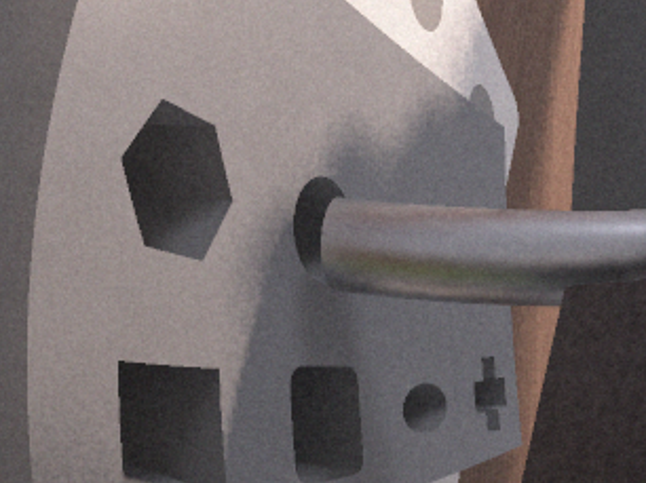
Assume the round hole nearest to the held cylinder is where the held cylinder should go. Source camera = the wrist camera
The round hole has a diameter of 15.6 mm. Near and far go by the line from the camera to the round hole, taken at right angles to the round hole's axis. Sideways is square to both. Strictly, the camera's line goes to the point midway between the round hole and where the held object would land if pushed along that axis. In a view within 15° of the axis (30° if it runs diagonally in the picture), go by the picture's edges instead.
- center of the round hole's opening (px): (325, 230)
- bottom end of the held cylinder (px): (337, 244)
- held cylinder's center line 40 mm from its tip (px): (628, 258)
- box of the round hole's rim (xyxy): [293, 176, 353, 283]
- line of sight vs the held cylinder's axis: 70.5 degrees
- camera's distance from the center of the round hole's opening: 10.9 cm
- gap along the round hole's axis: 4 mm
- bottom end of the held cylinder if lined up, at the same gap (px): (347, 231)
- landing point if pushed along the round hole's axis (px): (315, 243)
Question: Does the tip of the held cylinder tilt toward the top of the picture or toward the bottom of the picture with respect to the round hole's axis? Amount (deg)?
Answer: up, 4.1 degrees
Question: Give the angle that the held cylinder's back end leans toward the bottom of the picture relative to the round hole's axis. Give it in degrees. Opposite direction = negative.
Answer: 4.1
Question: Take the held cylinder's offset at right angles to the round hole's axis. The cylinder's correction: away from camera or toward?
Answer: Away from the camera.
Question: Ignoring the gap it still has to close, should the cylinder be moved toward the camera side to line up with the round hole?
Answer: No
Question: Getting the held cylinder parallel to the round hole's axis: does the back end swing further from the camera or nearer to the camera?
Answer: nearer
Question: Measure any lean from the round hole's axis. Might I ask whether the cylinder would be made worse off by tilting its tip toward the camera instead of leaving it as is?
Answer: Yes
